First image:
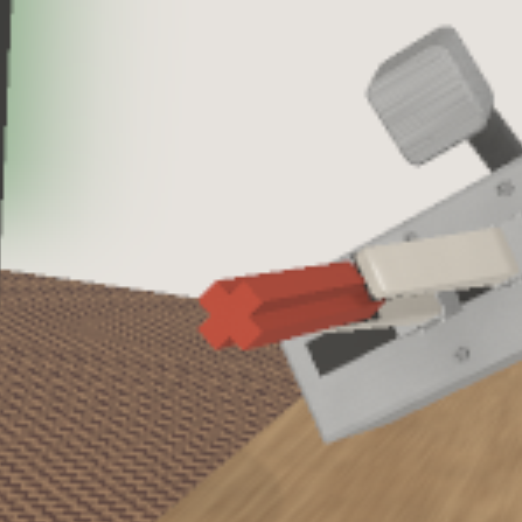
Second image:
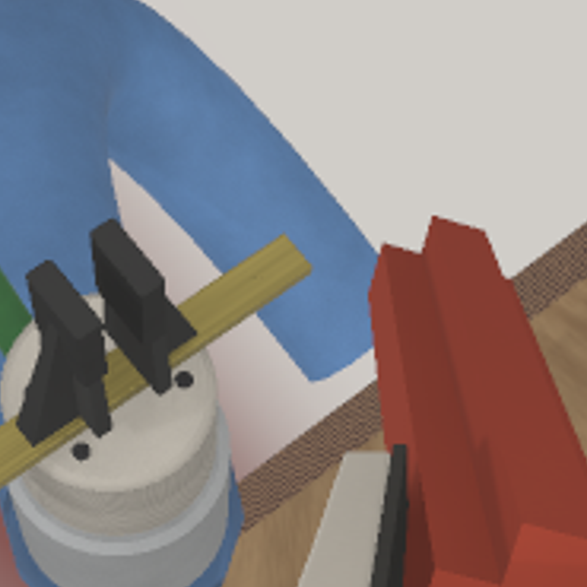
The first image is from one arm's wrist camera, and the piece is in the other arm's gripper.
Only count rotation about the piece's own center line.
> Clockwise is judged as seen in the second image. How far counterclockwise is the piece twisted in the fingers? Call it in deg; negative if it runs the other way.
-17

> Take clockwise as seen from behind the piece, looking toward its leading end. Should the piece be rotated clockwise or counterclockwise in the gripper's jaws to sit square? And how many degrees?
Counterclockwise, 17°

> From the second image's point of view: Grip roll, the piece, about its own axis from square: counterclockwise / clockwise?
Clockwise

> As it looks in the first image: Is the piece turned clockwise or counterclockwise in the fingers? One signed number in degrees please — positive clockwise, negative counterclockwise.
-17
